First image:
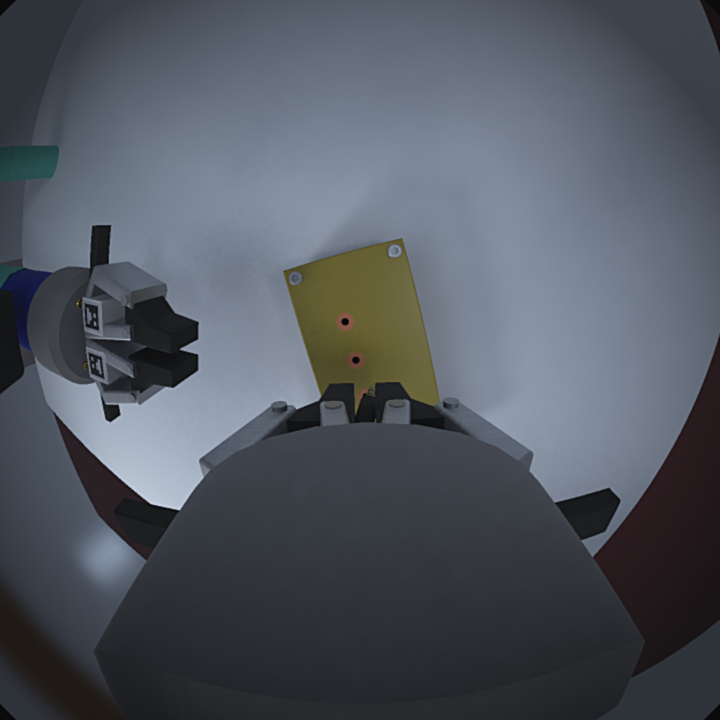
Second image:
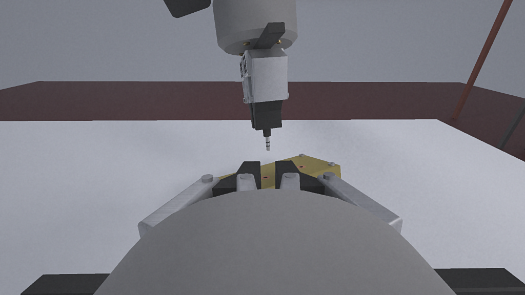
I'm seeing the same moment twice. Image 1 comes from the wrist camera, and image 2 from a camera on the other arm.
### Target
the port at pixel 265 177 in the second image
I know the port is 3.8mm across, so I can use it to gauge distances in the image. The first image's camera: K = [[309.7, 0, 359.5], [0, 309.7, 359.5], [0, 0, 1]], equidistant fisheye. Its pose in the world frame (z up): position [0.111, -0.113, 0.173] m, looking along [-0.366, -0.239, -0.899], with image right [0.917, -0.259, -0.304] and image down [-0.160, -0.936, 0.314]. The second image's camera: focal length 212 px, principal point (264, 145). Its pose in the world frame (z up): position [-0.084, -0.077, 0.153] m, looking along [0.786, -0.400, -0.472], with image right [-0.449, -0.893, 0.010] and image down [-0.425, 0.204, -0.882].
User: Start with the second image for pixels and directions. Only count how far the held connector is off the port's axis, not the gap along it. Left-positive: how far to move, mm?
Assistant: 6.0 mm
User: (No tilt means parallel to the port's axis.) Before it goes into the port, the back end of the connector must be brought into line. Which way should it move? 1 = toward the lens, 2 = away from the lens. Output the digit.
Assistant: 2
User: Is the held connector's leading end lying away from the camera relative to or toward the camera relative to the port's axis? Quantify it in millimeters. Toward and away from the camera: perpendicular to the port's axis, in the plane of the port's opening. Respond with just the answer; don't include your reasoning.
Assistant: away, 8.3 mm
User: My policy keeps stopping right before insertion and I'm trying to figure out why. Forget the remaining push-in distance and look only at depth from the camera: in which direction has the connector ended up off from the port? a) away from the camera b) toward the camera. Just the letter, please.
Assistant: a
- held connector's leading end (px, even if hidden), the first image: (371, 389)
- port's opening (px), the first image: (355, 360)
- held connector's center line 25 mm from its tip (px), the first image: (365, 415)
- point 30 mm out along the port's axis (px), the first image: (354, 379)
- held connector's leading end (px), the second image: (268, 150)
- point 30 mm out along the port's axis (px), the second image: (260, 145)
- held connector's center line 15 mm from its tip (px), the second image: (267, 134)
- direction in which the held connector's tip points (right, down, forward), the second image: [0.08, 0.95, 0.31]
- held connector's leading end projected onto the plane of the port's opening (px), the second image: (271, 173)
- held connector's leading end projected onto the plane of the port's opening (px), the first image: (370, 374)
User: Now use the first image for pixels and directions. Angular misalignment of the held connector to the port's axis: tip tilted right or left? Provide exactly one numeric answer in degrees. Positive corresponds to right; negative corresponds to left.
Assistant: +7
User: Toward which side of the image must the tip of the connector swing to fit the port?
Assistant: Left
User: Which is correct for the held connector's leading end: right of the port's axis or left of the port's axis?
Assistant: right
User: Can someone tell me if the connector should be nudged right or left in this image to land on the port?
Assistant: It should be nudged left.
